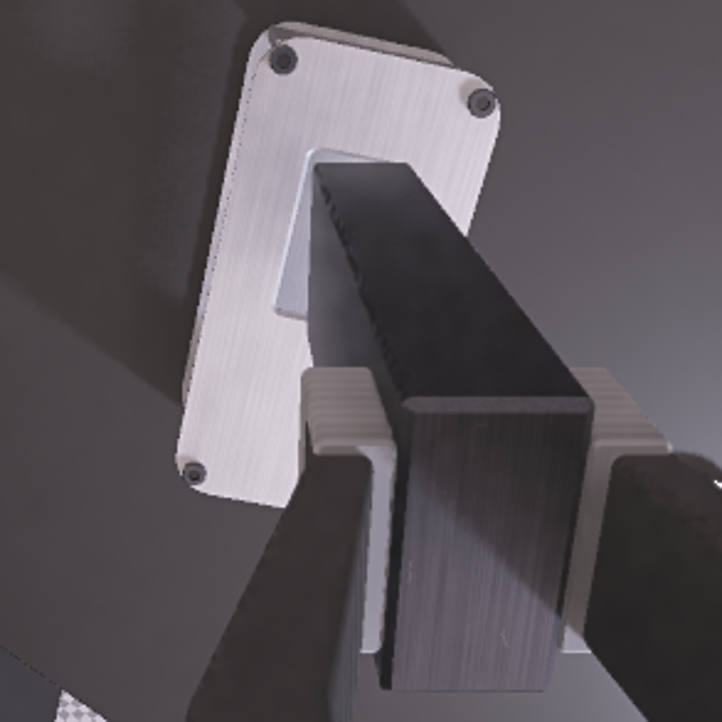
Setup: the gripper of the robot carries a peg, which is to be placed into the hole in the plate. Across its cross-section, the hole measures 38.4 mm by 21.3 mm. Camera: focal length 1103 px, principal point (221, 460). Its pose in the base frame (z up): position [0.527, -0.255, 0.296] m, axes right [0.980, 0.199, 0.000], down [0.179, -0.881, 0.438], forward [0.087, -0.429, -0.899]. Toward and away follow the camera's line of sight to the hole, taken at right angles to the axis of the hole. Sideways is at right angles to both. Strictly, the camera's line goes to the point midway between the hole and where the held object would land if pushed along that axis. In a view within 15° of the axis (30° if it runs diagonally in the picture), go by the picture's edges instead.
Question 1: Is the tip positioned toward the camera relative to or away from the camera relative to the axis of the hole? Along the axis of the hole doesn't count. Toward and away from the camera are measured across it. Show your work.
Tip at (356, 251), hole at (337, 242)
Gap along the axis ≈ 27.3 mm
Pushed straight in, it lands at (343, 220)
Its miss has a component of 17.9 px toward the camera
Scale that way ≈ 4.24 px/mm
Offset = 17.9 / 4.24 = 4.2 mm
Answer: Toward
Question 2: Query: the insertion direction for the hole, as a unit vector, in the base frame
[0.00, 0.00, -1.00]
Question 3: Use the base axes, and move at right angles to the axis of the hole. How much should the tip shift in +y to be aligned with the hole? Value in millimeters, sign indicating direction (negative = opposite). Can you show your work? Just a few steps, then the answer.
Move right ≈ -3.0 mm, along [0.82, 0.57, 0.00]
Move away from the camera ≈ 4.2 mm, along [0.57, -0.82, 0.00]
y: -3.0 × 0.57 + 4.2 × -0.82 = -5.2 mm
Answer: -5.2
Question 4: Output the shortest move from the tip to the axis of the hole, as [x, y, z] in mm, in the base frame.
[-0.1, -5.2, 0.0]
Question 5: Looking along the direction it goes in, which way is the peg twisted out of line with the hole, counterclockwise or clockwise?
It's twisted 11° counterclockwise out of line.
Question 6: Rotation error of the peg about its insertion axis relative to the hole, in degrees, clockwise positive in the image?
-11
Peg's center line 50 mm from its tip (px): (389, 332)
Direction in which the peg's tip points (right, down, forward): [0.00, -0.44, 0.90]
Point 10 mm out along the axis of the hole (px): (341, 253)
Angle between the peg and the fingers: 0 deg
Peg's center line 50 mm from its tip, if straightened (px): (389, 332)
